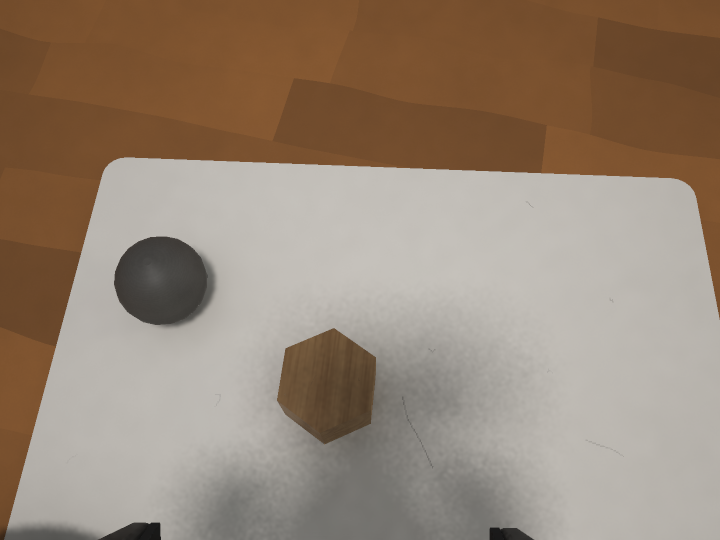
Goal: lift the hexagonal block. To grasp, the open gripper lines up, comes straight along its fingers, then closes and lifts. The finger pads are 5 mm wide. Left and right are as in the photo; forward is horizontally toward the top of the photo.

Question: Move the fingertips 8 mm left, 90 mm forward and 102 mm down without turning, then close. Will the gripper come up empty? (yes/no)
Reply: yes

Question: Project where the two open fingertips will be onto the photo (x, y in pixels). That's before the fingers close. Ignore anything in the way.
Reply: [245, 310] and [410, 311]

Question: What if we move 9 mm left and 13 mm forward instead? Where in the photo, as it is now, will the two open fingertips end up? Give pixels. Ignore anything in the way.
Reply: [130, 467] and [444, 471]
